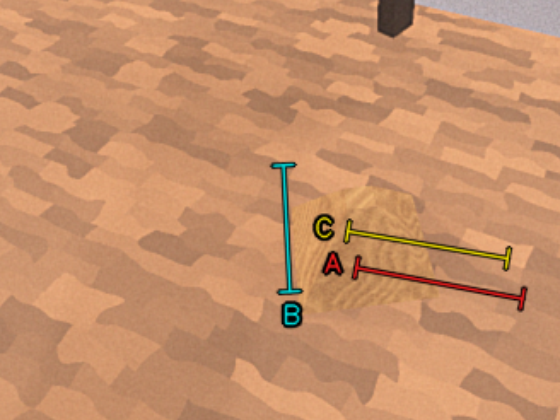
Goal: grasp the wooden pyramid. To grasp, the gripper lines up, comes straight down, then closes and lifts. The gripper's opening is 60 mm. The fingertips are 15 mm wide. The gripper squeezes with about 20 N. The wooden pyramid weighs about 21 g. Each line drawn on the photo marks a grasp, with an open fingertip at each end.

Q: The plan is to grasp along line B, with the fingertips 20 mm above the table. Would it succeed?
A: No.
